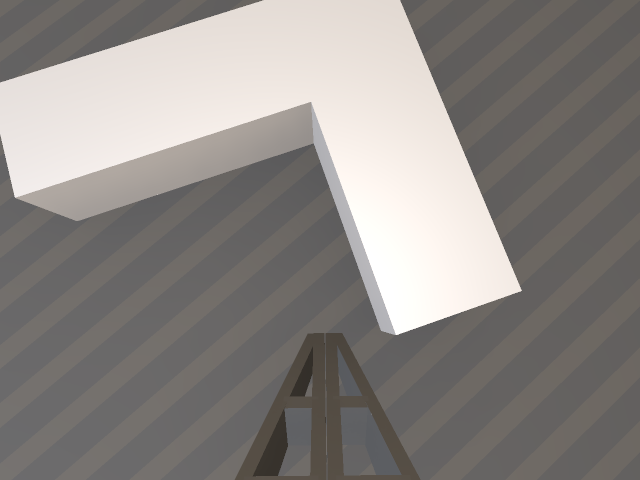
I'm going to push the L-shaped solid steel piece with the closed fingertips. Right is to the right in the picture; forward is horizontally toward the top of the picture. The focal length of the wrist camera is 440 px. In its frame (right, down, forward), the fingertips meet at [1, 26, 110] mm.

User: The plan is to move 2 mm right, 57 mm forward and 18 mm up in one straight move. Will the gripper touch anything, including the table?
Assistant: Yes

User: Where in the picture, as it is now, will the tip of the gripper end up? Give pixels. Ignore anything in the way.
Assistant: [332, 97]

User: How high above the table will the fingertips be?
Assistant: 26 mm

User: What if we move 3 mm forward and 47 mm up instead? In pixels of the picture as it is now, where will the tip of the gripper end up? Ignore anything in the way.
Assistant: [325, 346]

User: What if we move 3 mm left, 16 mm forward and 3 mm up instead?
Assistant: [314, 277]
